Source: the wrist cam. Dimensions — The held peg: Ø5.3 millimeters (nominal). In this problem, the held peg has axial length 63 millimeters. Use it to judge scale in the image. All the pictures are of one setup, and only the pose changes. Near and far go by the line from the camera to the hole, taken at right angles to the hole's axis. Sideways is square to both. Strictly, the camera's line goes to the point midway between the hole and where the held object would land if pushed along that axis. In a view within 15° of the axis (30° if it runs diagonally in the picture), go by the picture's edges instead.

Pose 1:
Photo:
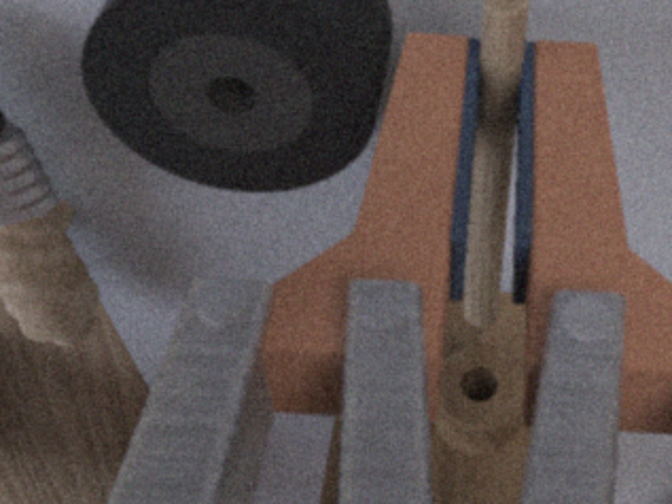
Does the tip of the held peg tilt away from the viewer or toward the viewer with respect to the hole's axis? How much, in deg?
0 degrees
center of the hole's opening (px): (479, 383)

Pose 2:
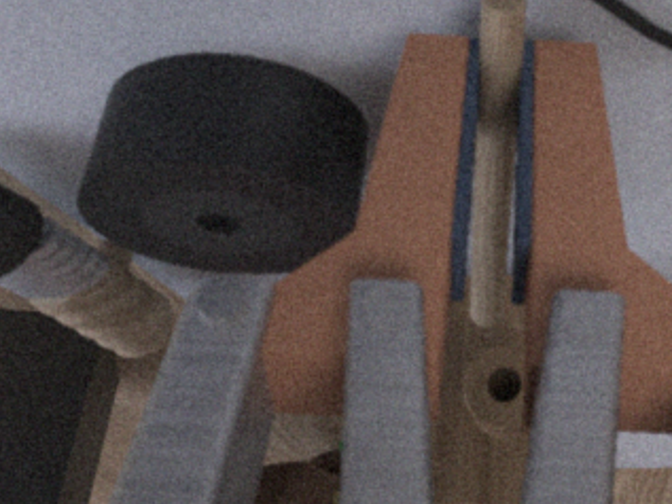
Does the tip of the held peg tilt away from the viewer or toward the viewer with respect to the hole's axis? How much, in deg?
toward, 11 degrees
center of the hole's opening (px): (504, 384)

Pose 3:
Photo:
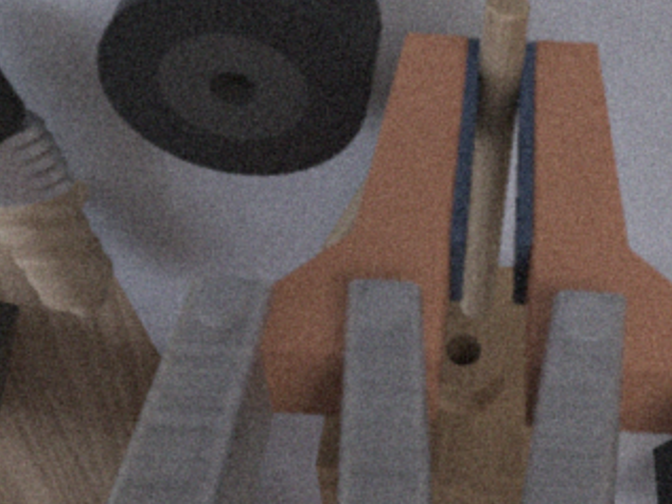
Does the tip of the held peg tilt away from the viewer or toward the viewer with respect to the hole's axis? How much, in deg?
0 degrees
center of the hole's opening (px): (463, 349)

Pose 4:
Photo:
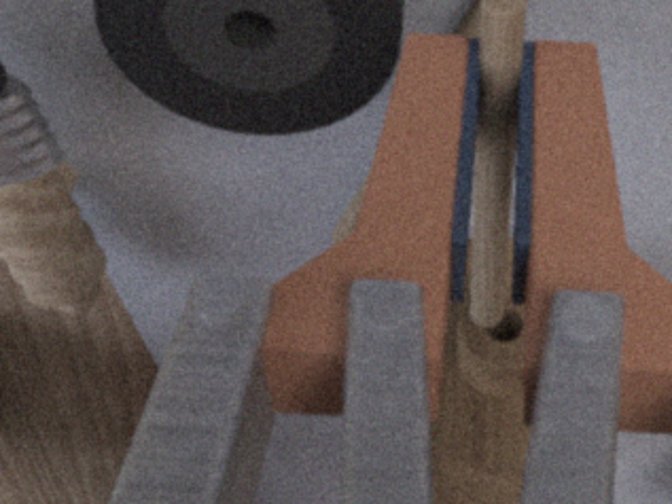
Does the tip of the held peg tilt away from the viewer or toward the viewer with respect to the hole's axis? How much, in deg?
0 degrees
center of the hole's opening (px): (504, 325)

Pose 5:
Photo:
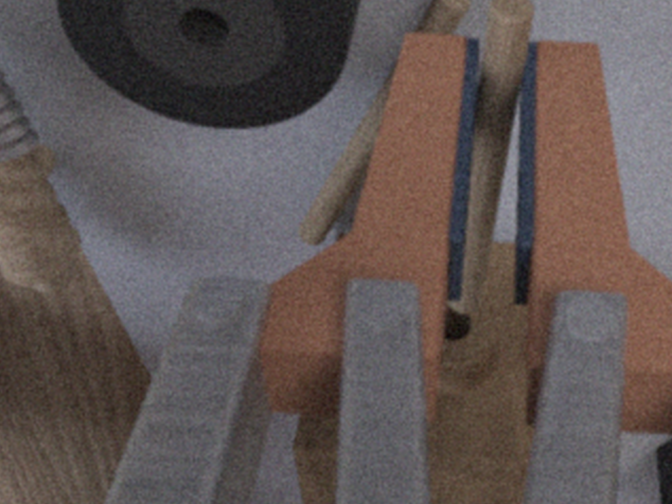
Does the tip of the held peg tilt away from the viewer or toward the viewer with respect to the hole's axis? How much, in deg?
away, 3 degrees
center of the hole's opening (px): (453, 323)

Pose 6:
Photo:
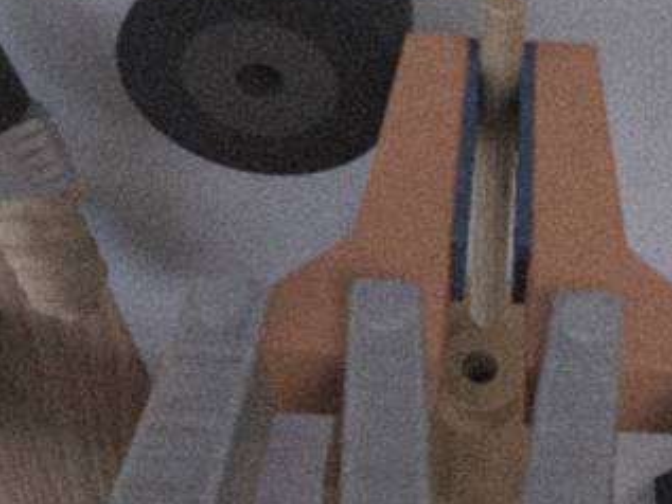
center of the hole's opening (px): (479, 366)
